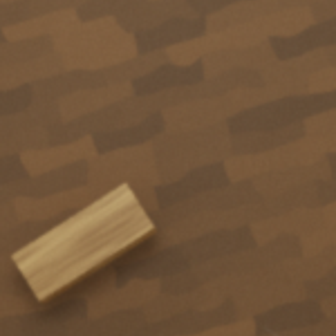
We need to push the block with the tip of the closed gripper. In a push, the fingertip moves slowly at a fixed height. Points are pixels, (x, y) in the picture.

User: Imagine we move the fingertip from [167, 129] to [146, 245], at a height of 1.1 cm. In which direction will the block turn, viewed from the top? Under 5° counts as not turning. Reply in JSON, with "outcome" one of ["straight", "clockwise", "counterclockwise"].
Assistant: {"outcome": "clockwise"}
